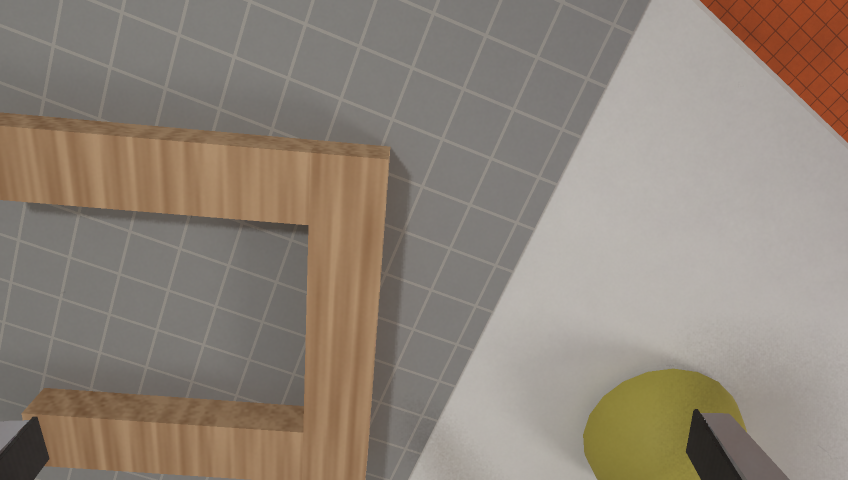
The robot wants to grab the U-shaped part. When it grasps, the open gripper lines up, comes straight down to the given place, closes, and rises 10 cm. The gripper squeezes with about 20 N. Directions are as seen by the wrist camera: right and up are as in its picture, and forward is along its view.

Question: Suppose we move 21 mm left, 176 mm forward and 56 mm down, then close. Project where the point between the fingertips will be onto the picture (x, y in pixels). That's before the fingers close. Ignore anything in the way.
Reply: (354, 442)

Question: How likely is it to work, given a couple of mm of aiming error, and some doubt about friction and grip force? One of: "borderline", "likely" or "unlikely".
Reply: unlikely

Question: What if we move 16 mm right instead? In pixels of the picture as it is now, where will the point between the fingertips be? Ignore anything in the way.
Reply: (464, 433)

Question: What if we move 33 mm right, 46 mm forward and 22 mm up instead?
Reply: (528, 281)

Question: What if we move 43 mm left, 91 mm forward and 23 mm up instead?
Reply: (249, 267)

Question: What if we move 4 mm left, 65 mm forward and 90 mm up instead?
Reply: (372, 16)
